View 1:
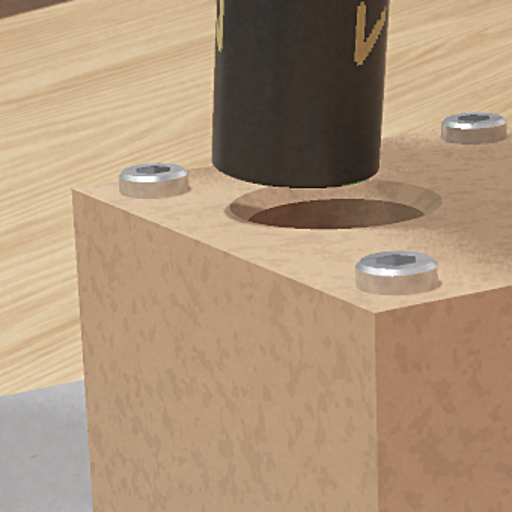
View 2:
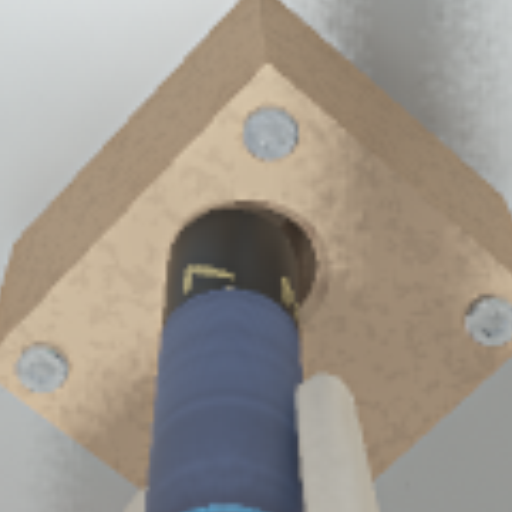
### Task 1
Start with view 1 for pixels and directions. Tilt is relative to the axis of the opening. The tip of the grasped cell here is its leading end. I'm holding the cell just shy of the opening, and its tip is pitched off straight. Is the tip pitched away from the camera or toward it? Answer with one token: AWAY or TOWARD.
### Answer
AWAY
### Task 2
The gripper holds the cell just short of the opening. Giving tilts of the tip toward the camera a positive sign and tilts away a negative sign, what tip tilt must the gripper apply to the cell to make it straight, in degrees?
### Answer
+2.7°
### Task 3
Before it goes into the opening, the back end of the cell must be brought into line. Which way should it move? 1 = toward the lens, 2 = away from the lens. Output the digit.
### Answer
2
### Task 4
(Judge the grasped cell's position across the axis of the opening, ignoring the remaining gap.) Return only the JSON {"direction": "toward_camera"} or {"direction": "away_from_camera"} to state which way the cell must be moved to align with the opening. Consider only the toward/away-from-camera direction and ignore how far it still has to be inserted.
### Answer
{"direction": "away_from_camera"}
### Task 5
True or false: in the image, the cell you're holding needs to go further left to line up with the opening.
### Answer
False
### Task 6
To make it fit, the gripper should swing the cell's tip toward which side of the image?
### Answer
Right
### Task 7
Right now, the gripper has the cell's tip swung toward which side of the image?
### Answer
Left
